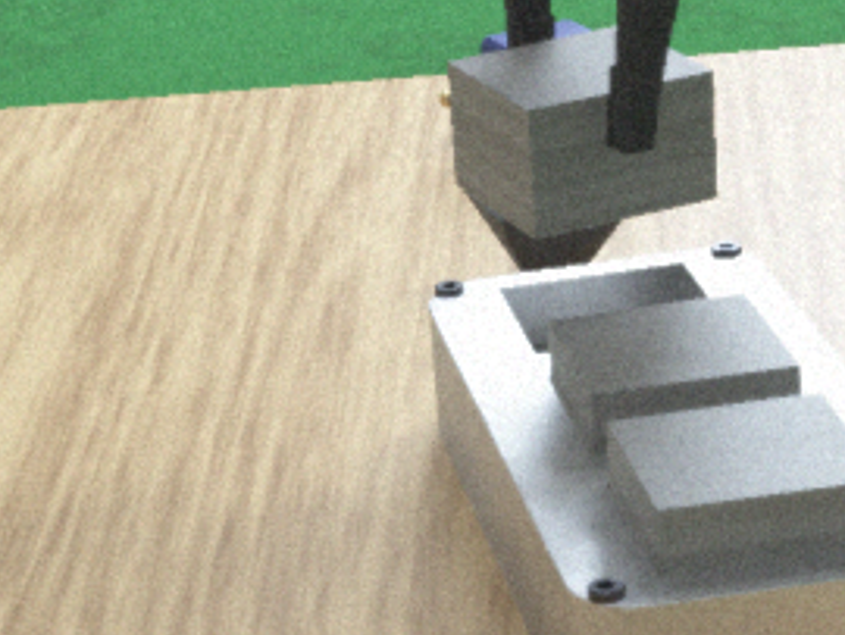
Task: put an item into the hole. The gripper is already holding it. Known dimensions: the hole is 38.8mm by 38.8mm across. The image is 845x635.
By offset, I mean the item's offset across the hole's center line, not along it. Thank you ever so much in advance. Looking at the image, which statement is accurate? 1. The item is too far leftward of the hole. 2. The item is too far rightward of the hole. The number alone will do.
1
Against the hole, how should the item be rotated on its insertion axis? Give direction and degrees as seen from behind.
Clockwise 13°
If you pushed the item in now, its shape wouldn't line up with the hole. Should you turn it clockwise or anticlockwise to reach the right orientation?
Turn it clockwise.
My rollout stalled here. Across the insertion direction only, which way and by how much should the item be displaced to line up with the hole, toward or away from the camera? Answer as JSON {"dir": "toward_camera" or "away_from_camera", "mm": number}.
{"dir": "away_from_camera", "mm": 3.7}
